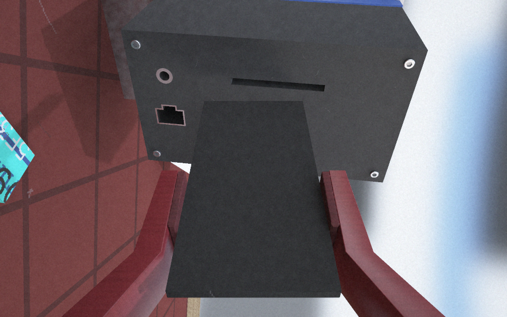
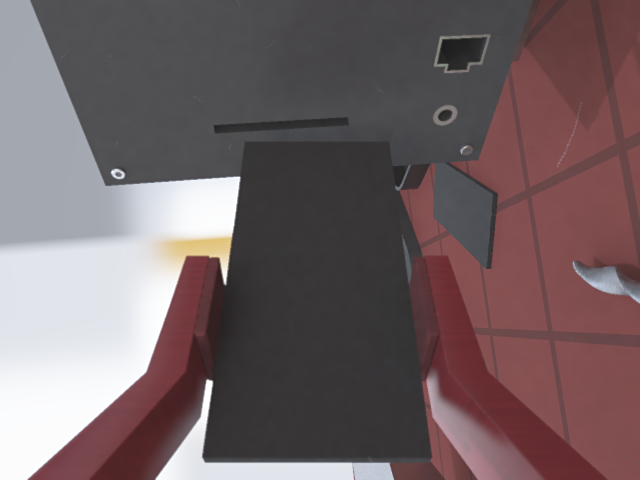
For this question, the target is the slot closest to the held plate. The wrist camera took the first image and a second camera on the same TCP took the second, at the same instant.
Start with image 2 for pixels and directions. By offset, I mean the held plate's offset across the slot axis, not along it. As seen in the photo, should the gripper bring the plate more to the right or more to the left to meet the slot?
It should bring it more to the left.
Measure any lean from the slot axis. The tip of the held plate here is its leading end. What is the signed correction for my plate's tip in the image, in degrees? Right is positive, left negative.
-7°
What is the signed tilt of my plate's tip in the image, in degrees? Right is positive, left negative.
7°
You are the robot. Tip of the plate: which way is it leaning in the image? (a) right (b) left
a
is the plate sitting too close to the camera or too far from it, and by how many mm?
too close to the camera, 1.4 mm
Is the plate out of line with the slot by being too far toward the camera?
Yes
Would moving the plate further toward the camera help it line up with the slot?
No
